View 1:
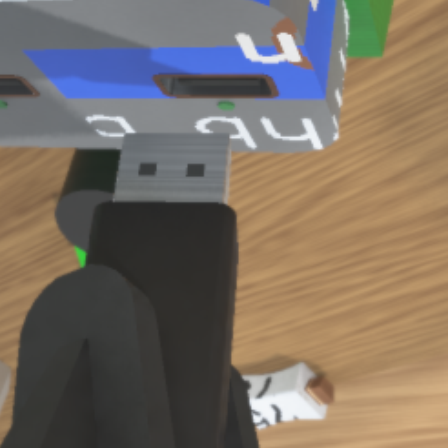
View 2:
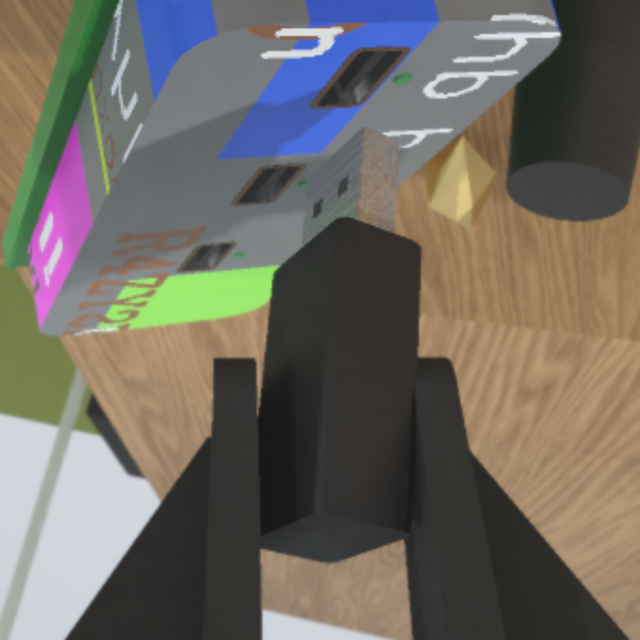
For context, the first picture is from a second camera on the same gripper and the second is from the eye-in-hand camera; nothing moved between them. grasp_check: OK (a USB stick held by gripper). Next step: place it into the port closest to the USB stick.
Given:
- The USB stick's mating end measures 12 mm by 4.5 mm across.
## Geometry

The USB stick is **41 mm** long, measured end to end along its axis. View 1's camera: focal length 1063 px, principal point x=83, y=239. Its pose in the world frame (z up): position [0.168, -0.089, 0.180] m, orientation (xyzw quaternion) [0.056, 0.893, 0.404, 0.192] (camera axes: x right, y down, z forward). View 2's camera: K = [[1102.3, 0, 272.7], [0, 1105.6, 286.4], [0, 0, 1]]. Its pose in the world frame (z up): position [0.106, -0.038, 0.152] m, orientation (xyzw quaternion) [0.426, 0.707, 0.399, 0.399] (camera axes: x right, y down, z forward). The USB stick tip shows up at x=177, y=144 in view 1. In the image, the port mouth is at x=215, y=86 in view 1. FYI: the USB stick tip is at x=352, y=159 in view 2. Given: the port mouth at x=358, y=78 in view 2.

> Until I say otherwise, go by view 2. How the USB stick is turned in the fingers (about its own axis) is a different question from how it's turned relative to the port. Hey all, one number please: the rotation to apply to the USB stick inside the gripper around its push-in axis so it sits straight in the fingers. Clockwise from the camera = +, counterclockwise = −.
-24.9°

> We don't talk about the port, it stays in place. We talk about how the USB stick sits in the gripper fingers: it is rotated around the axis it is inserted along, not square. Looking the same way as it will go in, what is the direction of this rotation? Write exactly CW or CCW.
CW

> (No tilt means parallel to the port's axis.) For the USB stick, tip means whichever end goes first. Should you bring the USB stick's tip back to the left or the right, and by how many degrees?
The left, 13.6°

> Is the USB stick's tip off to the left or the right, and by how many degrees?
The right, 13.6°

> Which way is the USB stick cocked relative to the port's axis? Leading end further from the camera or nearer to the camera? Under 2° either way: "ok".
Further

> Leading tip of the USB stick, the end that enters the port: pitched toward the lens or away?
Away

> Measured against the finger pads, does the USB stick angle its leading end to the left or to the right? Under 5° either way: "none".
Right

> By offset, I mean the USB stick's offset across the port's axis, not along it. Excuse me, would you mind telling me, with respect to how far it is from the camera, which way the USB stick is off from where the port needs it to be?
Too far from the camera

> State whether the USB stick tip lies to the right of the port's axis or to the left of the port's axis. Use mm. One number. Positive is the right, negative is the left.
-2.5

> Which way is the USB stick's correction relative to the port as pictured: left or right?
Right

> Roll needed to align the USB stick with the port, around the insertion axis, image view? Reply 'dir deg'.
ccw 9.1
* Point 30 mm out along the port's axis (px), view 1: x=180, y=339
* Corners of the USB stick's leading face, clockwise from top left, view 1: x=123, y=131, x=229, y=131, x=231, y=157, x=128, y=157
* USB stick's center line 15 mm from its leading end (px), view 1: x=165, y=250
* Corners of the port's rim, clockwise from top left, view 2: x=359, y=51, x=404, y=50, x=356, y=103, x=315, y=105
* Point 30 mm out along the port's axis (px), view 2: x=421, y=353
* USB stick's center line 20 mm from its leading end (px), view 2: x=340, y=328
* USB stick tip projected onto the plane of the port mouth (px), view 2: x=336, y=92
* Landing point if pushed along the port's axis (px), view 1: x=187, y=81

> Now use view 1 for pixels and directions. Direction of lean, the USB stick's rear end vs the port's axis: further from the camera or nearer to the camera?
Nearer

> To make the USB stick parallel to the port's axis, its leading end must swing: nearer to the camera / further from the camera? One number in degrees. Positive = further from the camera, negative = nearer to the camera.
-21.4

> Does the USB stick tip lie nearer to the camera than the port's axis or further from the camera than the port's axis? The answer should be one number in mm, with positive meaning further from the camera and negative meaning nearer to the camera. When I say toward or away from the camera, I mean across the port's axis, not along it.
-0.2
